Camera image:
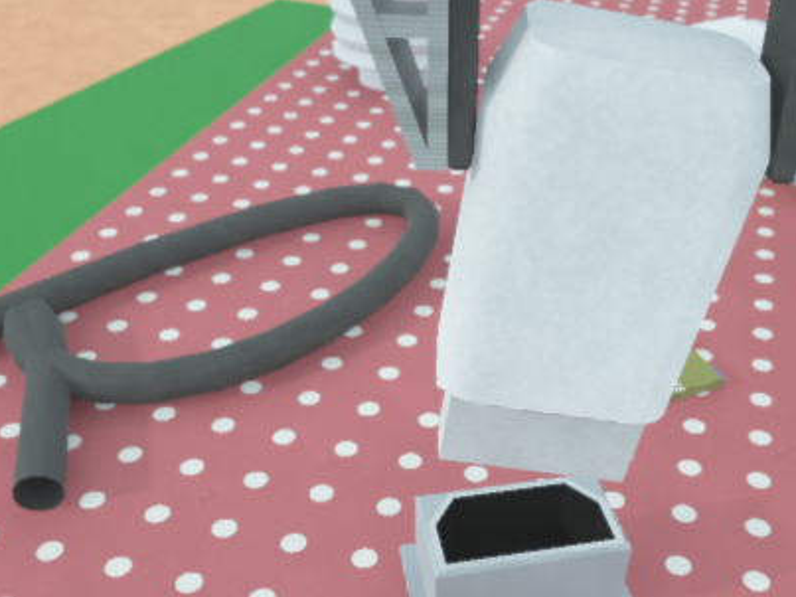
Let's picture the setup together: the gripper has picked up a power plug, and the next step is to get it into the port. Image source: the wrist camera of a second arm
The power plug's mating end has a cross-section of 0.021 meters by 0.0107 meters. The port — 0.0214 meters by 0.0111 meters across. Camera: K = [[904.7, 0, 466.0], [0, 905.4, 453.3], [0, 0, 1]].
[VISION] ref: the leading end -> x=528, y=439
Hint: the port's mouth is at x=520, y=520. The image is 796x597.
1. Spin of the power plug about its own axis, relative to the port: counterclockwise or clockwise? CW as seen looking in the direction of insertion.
clockwise
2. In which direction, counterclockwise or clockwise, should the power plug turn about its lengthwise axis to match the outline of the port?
counterclockwise
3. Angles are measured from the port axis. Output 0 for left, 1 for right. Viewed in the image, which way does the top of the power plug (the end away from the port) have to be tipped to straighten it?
0
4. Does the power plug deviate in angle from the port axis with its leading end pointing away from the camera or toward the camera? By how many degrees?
1° away
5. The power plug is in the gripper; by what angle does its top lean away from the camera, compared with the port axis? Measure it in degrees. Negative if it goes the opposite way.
-1
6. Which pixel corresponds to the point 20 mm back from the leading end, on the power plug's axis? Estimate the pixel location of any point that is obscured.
x=570, y=295
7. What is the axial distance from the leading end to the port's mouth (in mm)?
13.3
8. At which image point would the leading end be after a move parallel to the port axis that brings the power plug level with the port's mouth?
x=521, y=520
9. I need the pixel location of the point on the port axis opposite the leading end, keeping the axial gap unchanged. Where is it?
x=527, y=439
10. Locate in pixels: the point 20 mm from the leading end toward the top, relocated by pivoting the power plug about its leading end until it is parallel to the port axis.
x=541, y=288
